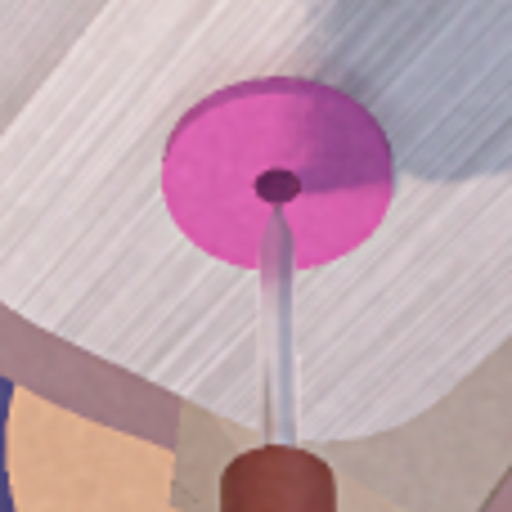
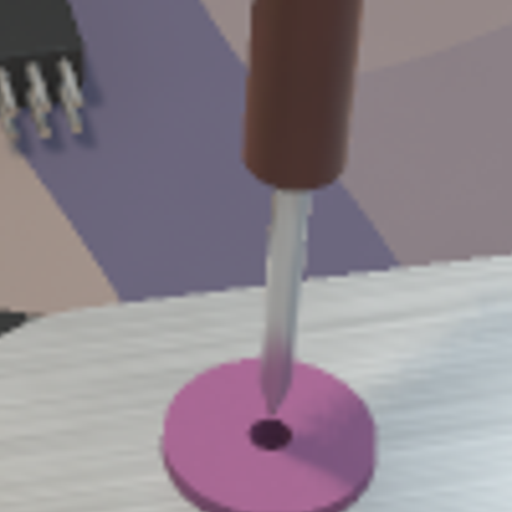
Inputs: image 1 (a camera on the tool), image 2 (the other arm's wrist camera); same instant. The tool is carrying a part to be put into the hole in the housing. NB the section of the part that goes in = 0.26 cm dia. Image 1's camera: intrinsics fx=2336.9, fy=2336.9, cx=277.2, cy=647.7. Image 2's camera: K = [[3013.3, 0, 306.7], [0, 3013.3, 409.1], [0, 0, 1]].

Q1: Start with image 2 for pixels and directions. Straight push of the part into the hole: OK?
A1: Yes. It's lined up and straight, so guide it straight in.
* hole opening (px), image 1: (277,186)
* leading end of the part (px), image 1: (277,206)
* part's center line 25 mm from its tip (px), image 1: (277,476)
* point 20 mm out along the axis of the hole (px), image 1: (277,395)
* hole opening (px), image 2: (270,434)
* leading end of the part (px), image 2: (272,415)
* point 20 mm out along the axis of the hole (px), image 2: (287,239)
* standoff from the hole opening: 2.1 mm
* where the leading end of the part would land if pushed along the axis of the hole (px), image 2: (270,434)
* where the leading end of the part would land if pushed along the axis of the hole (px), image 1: (277,185)
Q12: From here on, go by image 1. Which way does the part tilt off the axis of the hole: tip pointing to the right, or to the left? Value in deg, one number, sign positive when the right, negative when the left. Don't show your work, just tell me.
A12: 0.0
